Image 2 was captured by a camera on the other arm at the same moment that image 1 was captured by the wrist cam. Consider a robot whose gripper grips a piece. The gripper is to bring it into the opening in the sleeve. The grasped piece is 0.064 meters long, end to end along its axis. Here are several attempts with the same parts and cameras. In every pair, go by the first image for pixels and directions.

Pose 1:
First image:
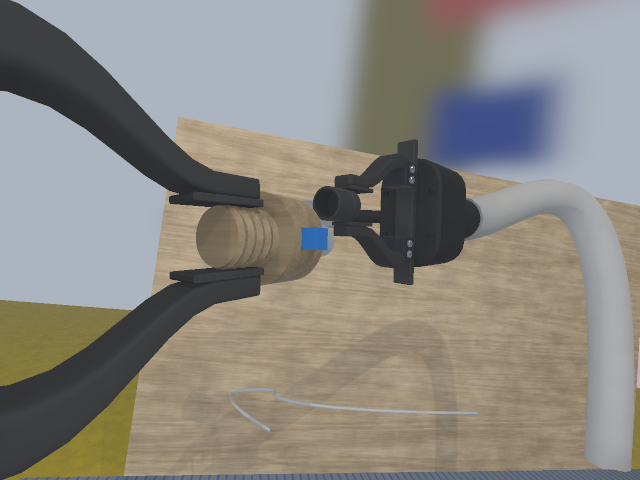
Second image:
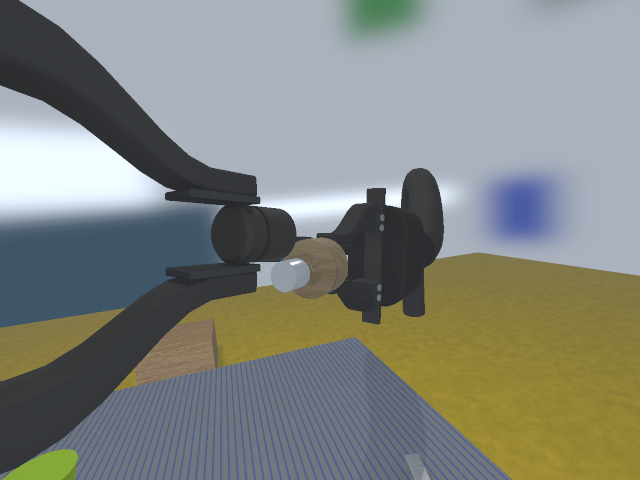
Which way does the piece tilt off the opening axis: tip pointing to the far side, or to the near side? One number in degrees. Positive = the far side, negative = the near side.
7

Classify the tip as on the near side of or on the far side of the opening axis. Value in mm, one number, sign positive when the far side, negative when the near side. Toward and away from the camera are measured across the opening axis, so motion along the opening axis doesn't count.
-16.5

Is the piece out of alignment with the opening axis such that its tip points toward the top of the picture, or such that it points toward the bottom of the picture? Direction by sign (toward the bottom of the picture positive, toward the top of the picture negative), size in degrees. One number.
3
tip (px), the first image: [321, 240]
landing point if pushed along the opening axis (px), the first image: [347, 240]

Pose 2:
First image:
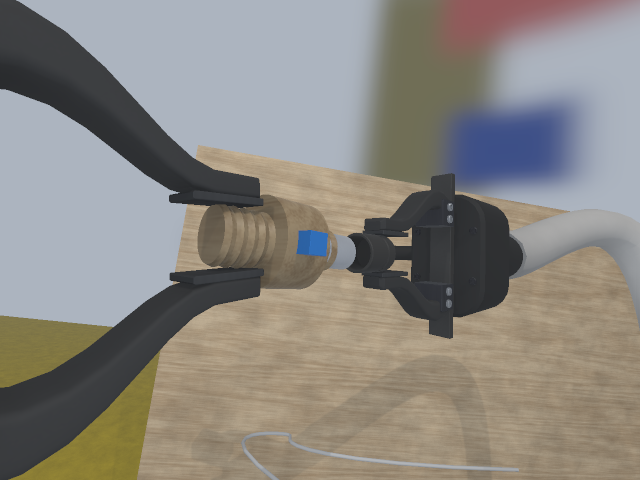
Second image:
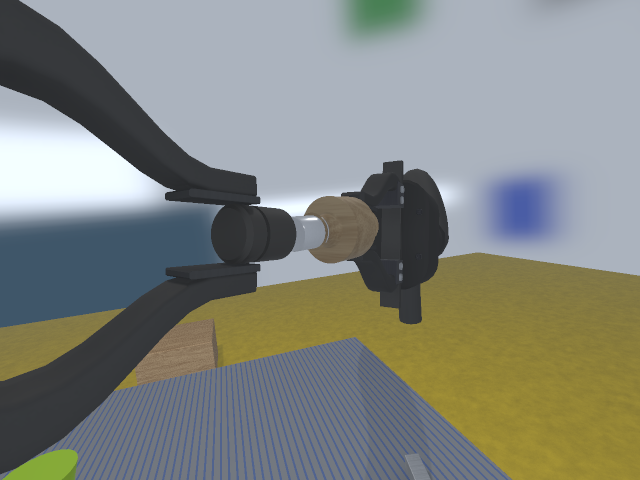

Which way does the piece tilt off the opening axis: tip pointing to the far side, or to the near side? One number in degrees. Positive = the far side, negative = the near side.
-4

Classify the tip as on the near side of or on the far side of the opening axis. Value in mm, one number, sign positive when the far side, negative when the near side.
-2.1

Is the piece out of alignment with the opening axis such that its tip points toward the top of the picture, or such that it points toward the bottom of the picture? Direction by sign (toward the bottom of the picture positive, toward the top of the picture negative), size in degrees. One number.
5
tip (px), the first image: [343, 252]
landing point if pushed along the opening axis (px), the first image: [359, 253]

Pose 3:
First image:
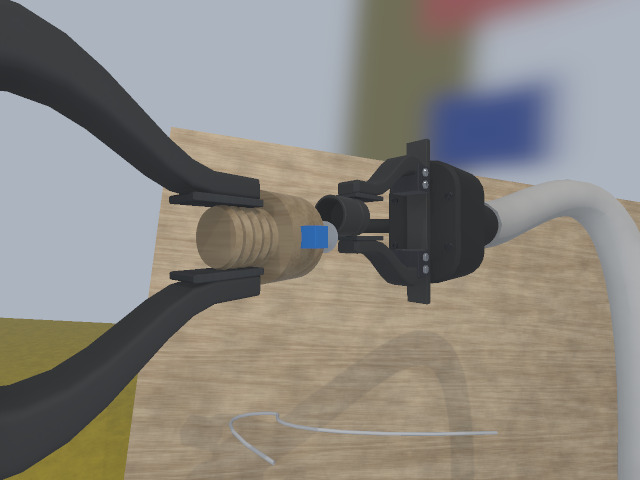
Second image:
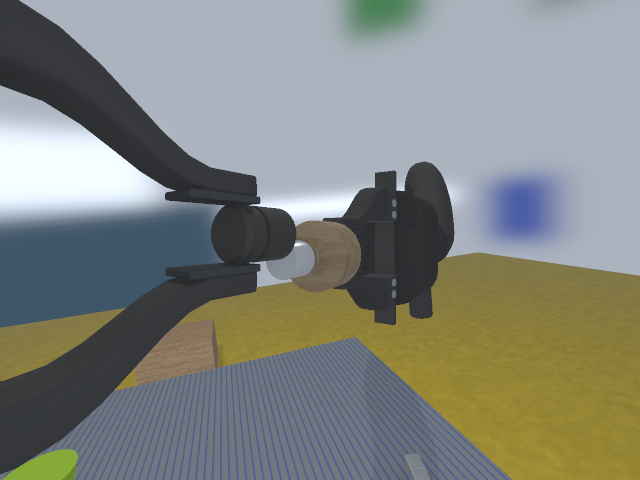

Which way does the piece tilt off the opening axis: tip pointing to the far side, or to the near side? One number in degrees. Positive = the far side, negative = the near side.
5

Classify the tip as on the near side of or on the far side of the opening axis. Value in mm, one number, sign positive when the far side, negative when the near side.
1.0

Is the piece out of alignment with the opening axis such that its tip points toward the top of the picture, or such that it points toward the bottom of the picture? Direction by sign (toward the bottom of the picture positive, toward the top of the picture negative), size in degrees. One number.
0
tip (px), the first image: [324, 237]
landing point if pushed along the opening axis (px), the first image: [325, 237]

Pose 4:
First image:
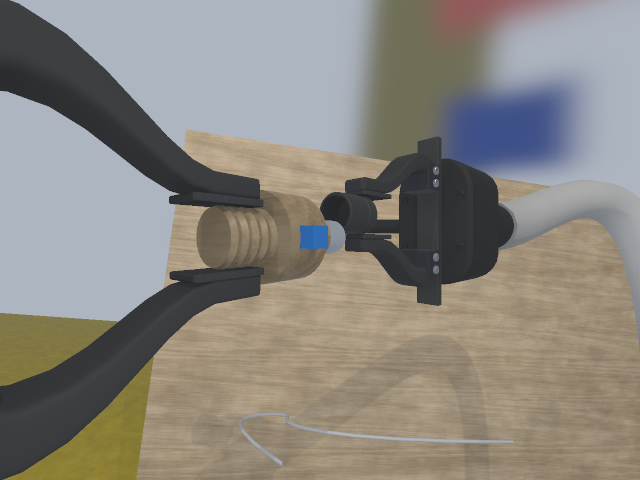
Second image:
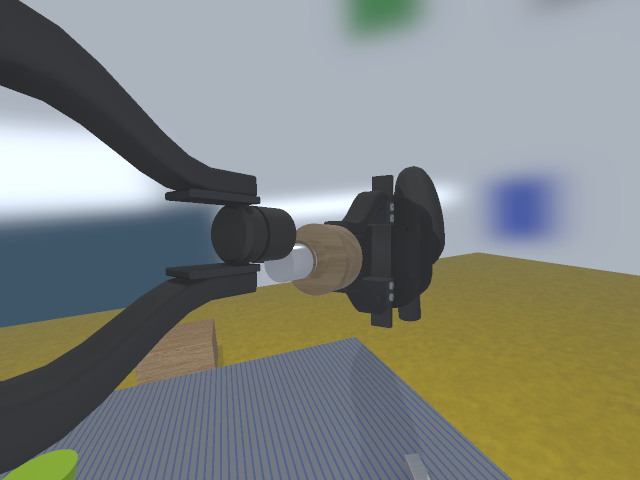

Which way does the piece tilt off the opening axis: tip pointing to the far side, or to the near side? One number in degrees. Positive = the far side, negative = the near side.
3

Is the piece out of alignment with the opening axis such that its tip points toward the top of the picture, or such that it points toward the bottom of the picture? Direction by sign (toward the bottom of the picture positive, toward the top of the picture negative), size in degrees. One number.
0
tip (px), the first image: [332, 236]
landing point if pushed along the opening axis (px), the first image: [333, 236]

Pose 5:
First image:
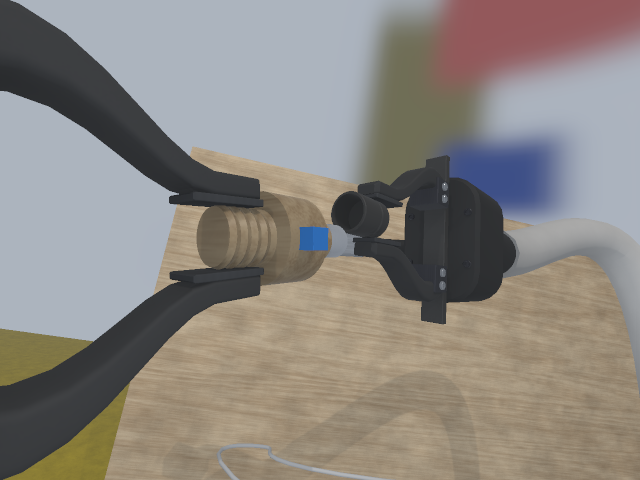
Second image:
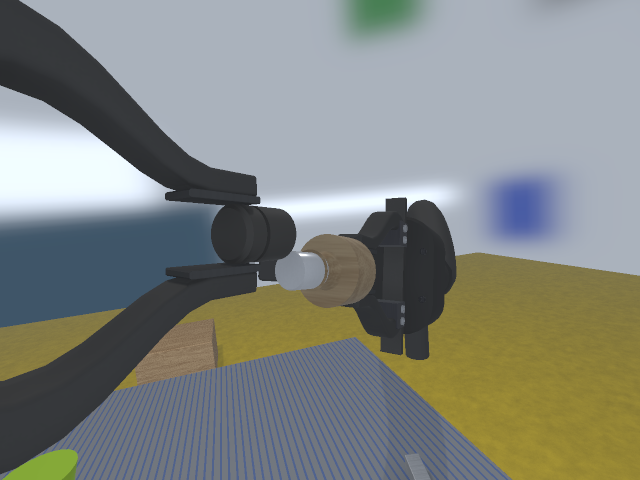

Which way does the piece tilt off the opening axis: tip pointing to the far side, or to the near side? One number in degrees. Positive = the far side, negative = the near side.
1

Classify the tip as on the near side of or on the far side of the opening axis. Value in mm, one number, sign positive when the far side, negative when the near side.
1.6

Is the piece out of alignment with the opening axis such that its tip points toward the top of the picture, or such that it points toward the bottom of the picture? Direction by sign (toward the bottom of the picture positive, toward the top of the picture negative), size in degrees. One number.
-5
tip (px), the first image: [334, 241]
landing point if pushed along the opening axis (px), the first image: [336, 241]
